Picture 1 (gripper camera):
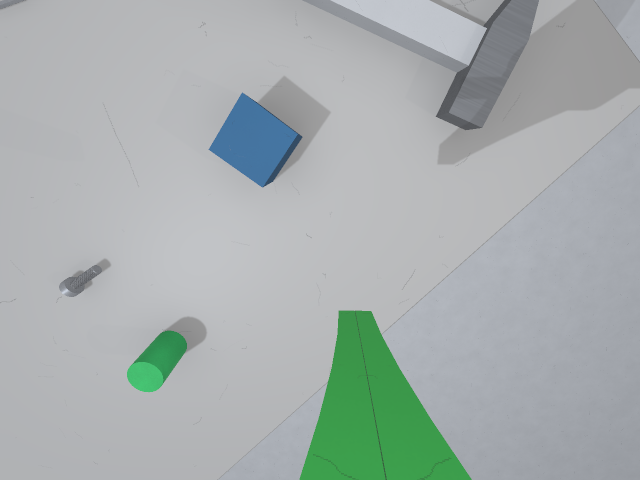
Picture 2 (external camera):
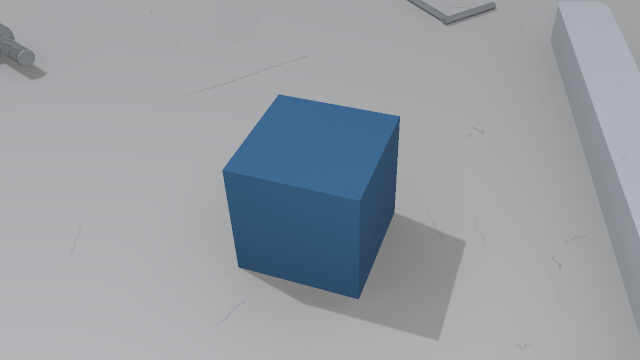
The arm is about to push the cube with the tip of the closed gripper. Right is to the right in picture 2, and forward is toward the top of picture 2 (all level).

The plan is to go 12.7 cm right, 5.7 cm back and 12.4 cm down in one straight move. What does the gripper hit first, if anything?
The hammer
